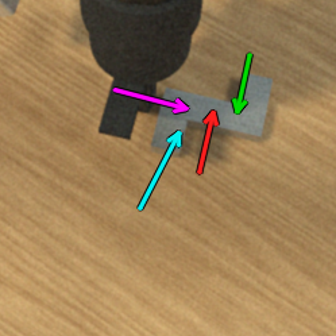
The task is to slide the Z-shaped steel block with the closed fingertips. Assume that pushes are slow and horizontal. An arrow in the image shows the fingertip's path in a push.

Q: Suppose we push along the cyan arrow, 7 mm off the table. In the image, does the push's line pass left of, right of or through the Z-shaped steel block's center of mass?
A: Left of it

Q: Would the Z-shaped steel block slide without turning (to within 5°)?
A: No
